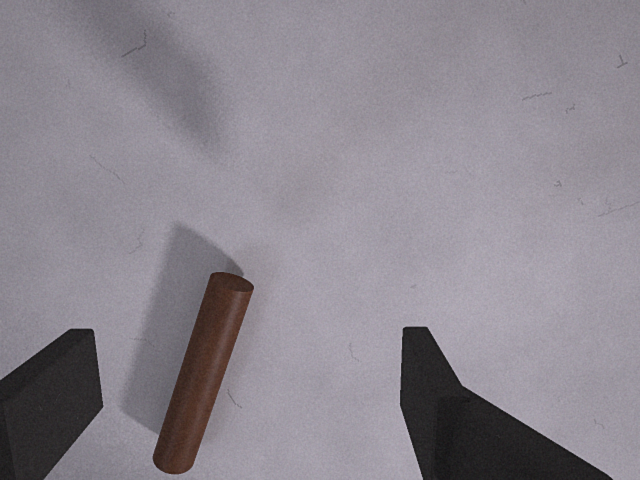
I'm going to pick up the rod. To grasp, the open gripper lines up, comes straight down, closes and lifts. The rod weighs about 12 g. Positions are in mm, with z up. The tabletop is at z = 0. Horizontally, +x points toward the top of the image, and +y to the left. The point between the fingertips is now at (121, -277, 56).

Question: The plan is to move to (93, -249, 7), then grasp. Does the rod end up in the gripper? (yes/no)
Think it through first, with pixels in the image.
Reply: Open fingertips: (96, 372) and (307, 371)
Their height above the table: 7 mm
Way in: clear.
The fingers overlap it by 10 mm from their tips.
Width at the pads: 26 mm
Once gripped, the pads press on it head-on.
Weight: about 12 g
Center of mass: (201, 374), 0 mm horizontally from the middle of where it's gripped
The pads can hold that.
Answer: yes

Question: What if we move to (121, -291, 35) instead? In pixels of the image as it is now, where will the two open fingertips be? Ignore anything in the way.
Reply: (172, 337) and (430, 335)

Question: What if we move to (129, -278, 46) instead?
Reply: (117, 327) and (400, 326)

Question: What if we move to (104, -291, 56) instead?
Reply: (154, 421) and (446, 419)

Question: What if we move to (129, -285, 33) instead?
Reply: (156, 311) and (414, 309)

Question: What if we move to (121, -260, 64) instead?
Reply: (20, 384) and (343, 382)

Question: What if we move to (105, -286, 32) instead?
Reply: (163, 376) and (411, 375)

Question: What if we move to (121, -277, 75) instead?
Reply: (59, 409) and (415, 407)

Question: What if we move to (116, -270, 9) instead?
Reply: (143, 319) and (361, 318)
